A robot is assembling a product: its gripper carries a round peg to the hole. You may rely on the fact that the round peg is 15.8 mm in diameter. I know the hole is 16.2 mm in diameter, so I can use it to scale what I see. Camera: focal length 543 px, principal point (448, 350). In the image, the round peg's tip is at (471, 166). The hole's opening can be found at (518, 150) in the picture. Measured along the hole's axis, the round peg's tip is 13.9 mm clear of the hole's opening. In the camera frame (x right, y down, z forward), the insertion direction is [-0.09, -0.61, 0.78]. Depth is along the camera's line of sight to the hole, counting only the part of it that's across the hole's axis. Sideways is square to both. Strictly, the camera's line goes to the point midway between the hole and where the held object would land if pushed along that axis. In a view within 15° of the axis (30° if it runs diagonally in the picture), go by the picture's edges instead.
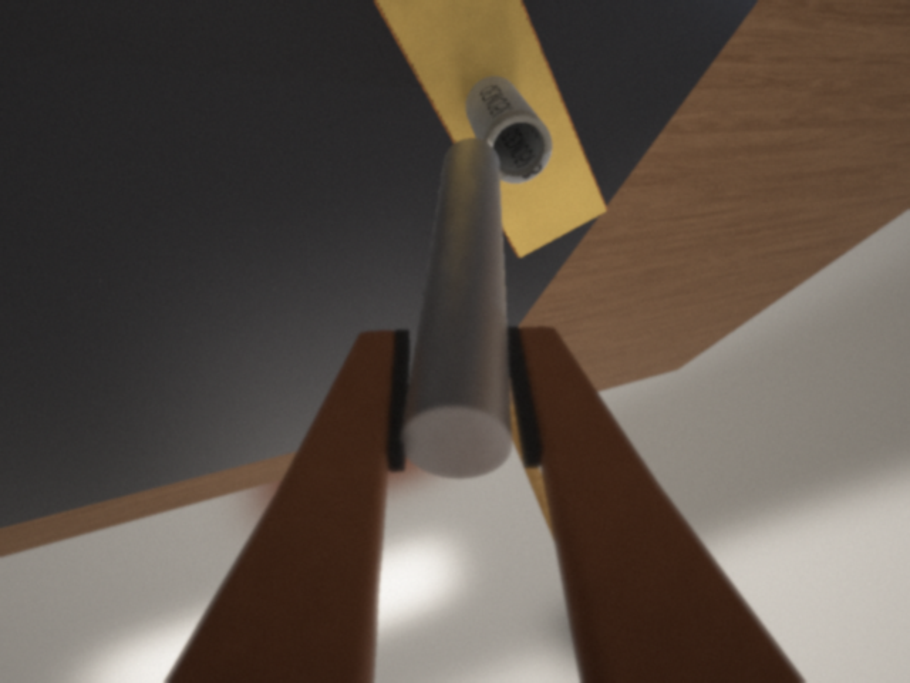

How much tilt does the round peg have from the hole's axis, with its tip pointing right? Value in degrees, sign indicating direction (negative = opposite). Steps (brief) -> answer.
Tip at (471, 166)
50 mm back along its center line: (466, 261)
If it were straight, that would be at (500, 250)
The difference has a component of 36.1 px left
At about 4.81 px/mm, that's 36.1 / 4.81 = 7.5 mm
Its tail end leans asin(7.5 / 50) = 9° that way, so its tip points right
=> 9
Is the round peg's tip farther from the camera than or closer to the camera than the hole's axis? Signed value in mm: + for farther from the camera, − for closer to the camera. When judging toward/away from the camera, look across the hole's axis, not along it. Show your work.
Tip at (471, 166), hole at (518, 150)
Gap along the axis ≈ 13.9 mm
Pushed straight in, it lands at (465, 150)
Its miss has a component of 26.1 px closer to the camera
Scale that way ≈ 3.25 px/mm
Offset = 26.1 / 3.25 = 8.0 mm
=> -8.0
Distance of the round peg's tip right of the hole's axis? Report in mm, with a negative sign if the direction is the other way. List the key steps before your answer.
Tip at (471, 166), hole at (518, 150)
Gap along the axis ≈ 13.9 mm
Pushed straight in, it lands at (465, 150)
Its miss has a component of 48.1 px left
Scale that way ≈ 3.41 px/mm
Offset = 48.1 / 3.41 = 14.1 mm
=> -14.1
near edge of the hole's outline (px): (508, 126)
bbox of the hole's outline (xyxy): [492, 122, 545, 177]
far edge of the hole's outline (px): (529, 173)
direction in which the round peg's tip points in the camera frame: [0.05, -0.65, 0.75]
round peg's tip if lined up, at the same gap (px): (528, 166)
